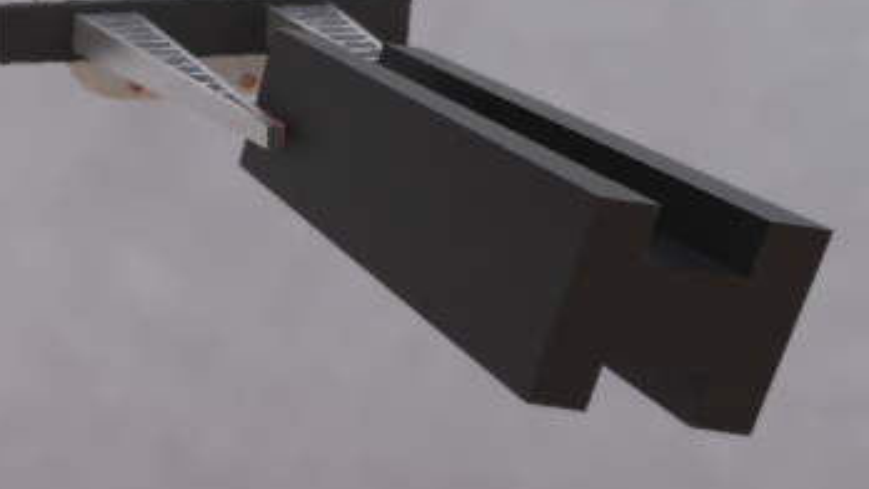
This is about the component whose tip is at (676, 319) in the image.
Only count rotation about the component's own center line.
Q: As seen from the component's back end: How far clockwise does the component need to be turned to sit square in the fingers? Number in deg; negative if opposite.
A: +11
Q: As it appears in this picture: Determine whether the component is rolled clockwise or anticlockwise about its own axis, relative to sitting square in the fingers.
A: Clockwise
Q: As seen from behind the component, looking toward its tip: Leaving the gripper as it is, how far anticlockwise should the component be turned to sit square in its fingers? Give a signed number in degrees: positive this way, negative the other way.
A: -11
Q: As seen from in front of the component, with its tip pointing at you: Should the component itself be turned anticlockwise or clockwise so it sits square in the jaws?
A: Anticlockwise
